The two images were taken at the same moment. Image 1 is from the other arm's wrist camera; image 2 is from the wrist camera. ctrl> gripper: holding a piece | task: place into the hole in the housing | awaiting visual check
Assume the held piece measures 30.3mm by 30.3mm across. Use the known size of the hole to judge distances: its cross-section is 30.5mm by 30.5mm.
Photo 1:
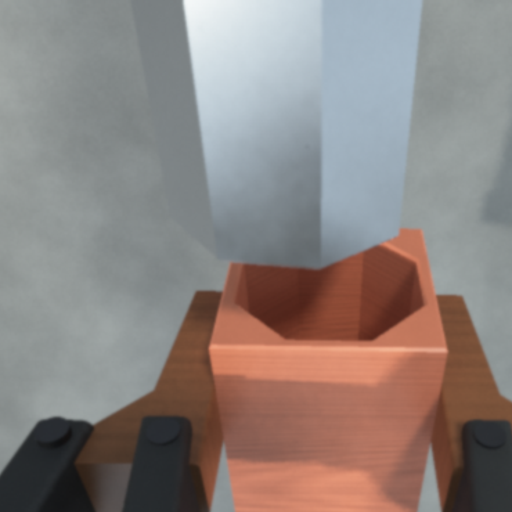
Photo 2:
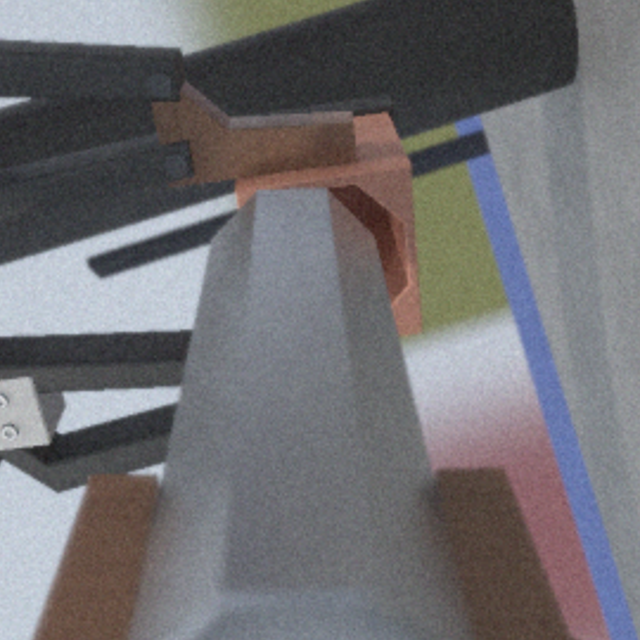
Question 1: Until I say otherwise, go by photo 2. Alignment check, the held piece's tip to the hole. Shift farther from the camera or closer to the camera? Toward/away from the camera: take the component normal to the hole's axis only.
Farther
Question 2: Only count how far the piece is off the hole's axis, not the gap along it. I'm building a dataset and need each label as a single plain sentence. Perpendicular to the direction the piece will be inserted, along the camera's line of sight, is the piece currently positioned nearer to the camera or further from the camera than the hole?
It is positioned nearer to the camera.
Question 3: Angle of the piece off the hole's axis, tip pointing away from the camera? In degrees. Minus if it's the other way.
0
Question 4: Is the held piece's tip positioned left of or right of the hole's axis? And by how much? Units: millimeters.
Left, 7.8 mm
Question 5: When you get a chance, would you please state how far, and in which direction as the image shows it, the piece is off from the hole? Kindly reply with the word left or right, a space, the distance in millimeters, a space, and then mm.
left 7.8 mm
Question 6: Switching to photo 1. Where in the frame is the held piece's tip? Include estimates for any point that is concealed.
(291, 209)
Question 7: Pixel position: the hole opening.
(330, 279)
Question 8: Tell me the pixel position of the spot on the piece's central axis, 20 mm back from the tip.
(286, 57)
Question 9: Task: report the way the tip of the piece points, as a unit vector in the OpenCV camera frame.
[-0.03, 0.76, 0.65]
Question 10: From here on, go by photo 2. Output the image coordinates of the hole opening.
(332, 264)
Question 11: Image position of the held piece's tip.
(293, 269)
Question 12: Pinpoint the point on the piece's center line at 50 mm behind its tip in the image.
(295, 376)
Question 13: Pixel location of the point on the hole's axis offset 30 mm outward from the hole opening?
(339, 316)
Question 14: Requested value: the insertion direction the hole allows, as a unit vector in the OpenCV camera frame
[-0.02, -0.55, 0.83]
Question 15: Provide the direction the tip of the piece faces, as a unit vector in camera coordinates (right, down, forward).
[-0.02, -0.55, 0.83]
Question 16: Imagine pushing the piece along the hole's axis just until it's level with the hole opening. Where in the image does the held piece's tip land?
(293, 243)
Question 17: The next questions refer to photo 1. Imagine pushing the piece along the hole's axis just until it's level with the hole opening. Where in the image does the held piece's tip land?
(294, 305)
